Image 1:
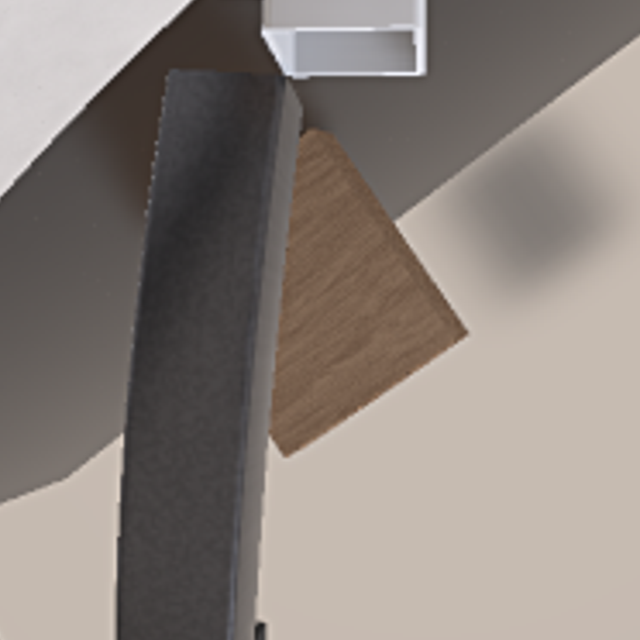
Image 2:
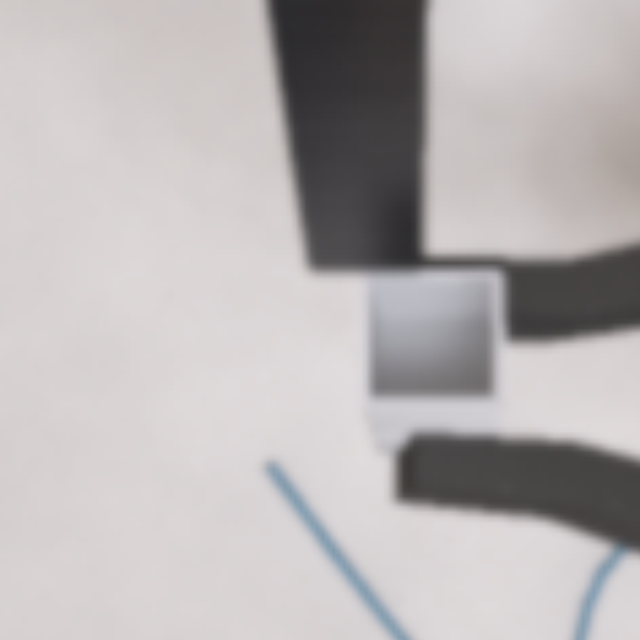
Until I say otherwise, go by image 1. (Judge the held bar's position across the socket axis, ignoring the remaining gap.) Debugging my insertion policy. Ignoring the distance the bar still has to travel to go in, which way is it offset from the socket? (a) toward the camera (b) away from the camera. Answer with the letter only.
b

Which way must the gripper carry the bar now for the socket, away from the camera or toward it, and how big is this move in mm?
Toward the camera, 14.4 mm.

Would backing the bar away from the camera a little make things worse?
Yes

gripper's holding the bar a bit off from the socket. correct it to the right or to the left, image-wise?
to the right

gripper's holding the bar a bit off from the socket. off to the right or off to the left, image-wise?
to the left

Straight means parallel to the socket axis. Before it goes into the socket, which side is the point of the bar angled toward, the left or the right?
It's angled toward the right.
